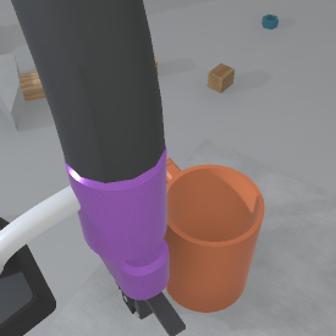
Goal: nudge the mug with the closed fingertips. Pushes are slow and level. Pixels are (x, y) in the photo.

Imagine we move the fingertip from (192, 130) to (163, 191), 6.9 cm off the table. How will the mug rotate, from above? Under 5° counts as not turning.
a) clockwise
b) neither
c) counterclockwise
c
